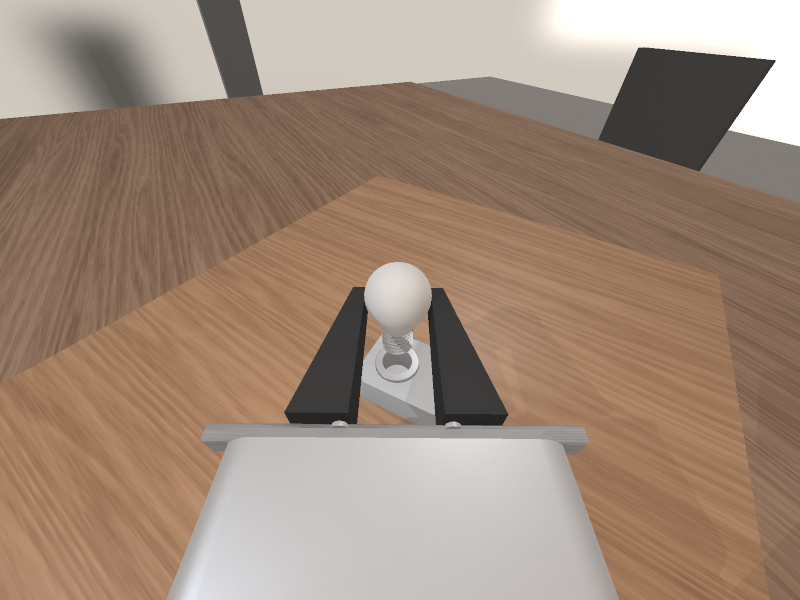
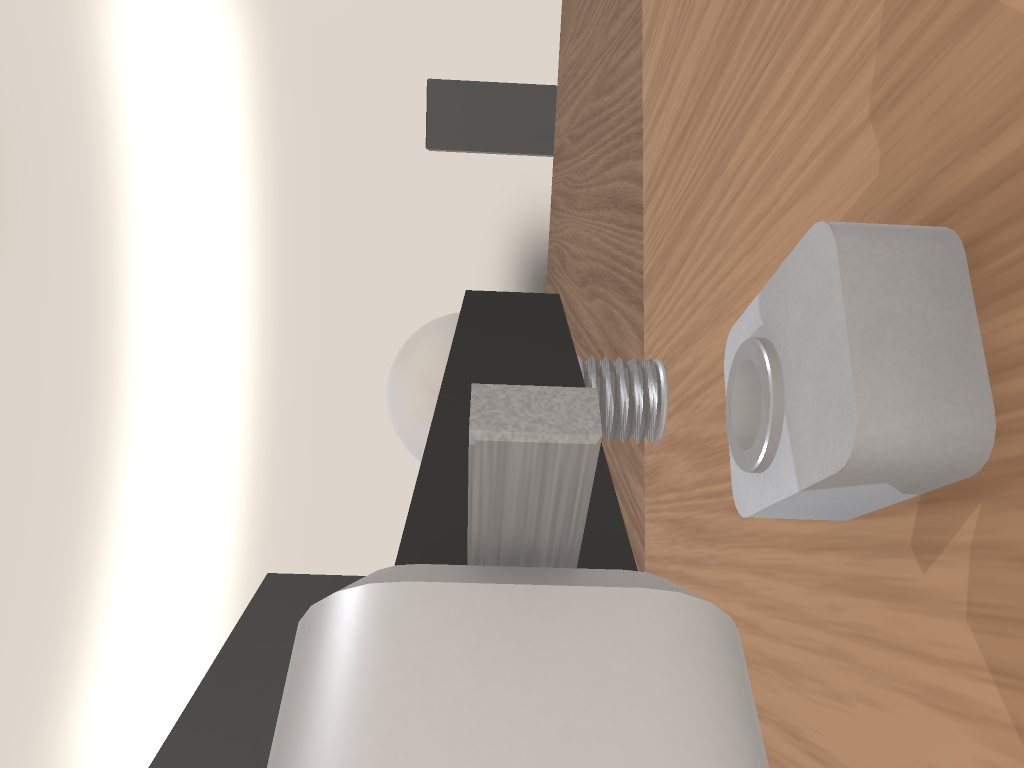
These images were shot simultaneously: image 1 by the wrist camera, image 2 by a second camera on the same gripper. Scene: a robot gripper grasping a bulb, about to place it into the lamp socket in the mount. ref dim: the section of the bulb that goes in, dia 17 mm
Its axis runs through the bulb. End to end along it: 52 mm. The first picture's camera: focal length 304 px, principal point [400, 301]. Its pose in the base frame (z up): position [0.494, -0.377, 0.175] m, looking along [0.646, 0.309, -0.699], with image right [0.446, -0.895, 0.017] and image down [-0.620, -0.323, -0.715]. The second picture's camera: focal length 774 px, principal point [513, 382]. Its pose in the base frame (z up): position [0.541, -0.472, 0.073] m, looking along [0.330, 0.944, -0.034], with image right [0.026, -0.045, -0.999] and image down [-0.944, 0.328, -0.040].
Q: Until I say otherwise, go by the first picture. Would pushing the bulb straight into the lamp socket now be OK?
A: Yes. It's lined up and straight, so slide it straight in.
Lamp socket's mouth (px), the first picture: [397, 361]
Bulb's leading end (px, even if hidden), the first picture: [397, 343]
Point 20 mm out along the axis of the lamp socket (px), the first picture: [397, 340]
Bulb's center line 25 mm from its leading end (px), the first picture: [397, 312]
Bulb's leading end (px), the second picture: [659, 401]
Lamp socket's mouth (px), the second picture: [745, 404]
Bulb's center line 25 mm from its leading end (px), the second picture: [530, 396]
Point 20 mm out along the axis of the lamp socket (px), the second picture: [643, 400]
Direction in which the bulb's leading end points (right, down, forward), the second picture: [1.00, 0.04, 0.03]
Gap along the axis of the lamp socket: 16.9 mm
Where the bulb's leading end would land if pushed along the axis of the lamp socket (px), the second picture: [745, 404]
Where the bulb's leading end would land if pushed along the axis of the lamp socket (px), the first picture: [397, 361]
